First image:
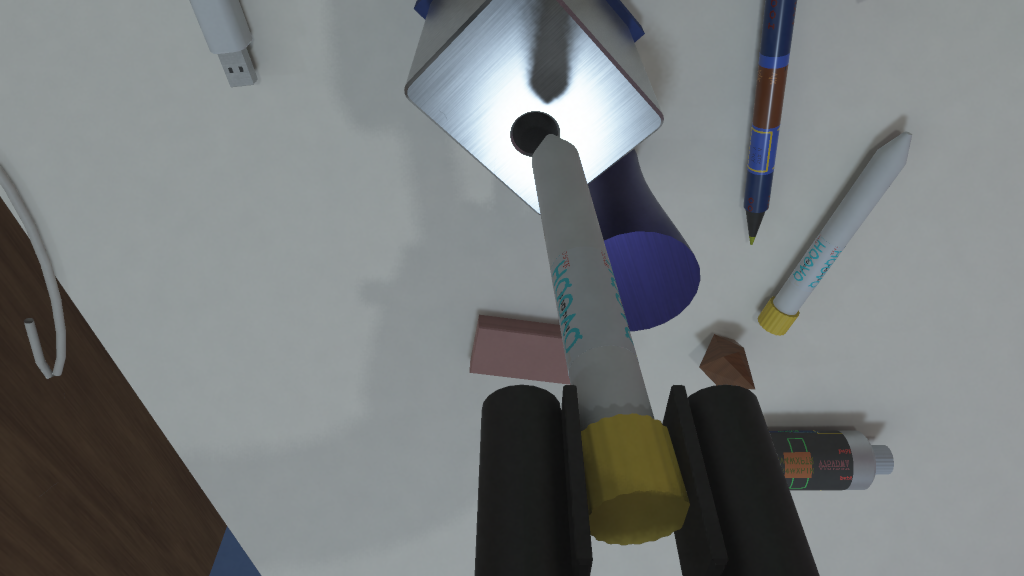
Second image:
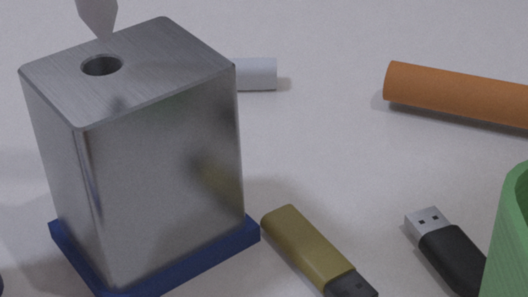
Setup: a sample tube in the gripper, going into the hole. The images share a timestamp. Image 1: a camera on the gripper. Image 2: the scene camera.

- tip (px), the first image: (550, 139)
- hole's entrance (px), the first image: (535, 134)
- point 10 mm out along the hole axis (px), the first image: (536, 154)
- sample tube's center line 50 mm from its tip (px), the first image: (582, 279)
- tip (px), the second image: (106, 40)
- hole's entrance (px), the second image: (102, 64)
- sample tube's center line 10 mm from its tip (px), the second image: (98, 9)
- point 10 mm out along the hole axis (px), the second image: (96, 34)
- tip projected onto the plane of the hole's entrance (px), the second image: (111, 70)
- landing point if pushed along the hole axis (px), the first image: (548, 120)
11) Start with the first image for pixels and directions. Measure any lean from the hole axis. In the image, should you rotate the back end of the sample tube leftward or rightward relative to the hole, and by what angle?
Leftward, 3.9°
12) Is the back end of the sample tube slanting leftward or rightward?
It slants rightward.
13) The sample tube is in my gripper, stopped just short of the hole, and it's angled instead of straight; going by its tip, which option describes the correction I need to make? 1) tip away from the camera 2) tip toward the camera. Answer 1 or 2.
1
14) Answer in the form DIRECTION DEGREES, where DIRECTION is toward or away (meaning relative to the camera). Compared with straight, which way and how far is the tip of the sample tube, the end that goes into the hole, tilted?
toward 2.2
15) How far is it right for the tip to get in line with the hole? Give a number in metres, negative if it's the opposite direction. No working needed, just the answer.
-0.0036
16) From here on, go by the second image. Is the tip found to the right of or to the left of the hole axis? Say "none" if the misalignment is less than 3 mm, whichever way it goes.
none
